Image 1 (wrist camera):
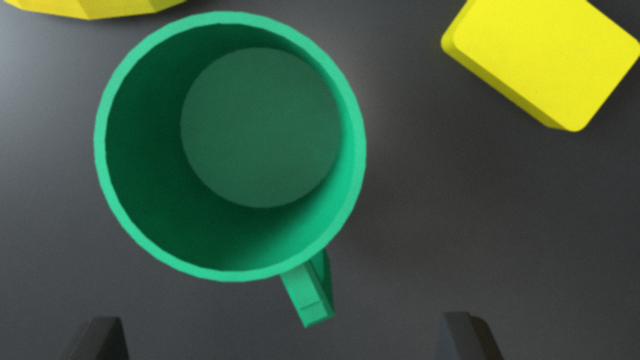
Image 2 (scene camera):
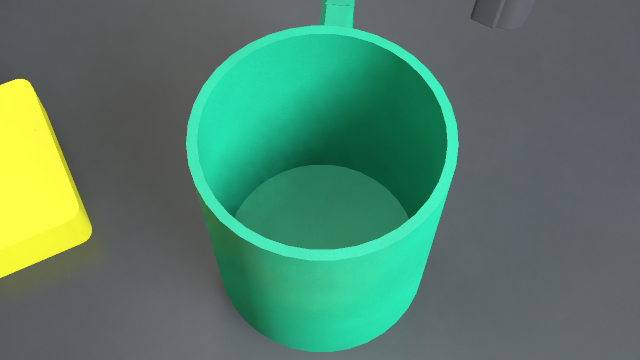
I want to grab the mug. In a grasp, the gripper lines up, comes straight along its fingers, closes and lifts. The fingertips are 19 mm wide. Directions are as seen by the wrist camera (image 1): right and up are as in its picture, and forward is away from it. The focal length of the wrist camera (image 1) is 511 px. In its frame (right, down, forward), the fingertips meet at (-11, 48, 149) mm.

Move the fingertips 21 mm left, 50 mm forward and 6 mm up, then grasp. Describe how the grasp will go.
It's held firmly, and lifts cleanly.

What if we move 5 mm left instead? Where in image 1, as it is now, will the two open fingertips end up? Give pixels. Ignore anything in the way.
(109, 345) and (418, 341)
